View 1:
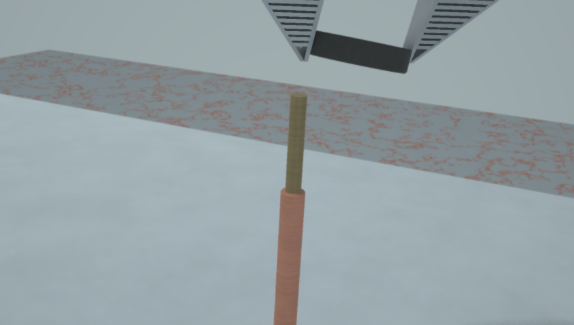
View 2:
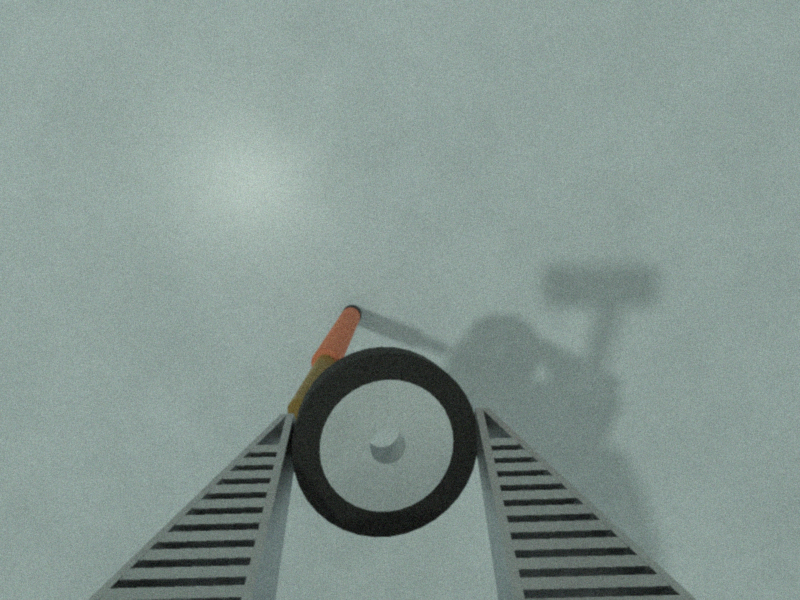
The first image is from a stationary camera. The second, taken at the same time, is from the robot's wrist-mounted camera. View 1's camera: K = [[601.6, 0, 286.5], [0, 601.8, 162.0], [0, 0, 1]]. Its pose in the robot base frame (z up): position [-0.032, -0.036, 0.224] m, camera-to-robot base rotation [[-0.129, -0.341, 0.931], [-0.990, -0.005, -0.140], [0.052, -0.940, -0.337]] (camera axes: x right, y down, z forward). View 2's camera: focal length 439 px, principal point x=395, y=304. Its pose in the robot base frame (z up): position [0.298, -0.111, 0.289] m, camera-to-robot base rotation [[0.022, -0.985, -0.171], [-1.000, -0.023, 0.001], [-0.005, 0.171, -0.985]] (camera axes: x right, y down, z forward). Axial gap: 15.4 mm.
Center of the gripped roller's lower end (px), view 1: x=356, y=63
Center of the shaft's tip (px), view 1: x=298, y=94
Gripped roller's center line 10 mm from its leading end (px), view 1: x=360, y=42
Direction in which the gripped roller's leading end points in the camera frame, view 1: [-0.20, 0.96, 0.21]
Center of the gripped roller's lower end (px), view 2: x=382, y=431
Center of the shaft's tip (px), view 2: x=300, y=410
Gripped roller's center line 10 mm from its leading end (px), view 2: x=387, y=444
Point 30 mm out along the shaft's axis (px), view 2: x=273, y=459
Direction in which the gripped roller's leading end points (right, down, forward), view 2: [-0.16, -0.06, 0.99]
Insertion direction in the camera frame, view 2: [0.01, -0.17, 0.99]
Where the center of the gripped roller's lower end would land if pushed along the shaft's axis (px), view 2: x=384, y=408
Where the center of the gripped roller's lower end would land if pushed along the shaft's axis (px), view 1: x=353, y=95

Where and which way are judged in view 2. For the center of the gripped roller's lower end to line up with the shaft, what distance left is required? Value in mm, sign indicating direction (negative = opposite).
+25.1

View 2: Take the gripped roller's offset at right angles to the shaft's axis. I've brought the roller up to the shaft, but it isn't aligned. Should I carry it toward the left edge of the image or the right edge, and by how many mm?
The left edge, 25.1 mm

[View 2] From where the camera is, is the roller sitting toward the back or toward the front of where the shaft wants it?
front

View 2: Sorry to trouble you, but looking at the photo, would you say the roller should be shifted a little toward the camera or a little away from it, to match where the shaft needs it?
away

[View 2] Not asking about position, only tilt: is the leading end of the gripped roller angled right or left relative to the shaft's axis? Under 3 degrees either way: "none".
Left

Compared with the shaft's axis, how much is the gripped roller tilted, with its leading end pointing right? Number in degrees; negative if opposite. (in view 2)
-7

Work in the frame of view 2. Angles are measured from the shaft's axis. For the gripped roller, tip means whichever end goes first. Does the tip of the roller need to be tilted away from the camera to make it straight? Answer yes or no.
no

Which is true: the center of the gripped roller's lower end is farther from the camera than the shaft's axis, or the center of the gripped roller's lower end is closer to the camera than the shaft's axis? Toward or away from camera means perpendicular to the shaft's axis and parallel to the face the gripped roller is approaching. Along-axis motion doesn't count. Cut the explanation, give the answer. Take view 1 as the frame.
Farther
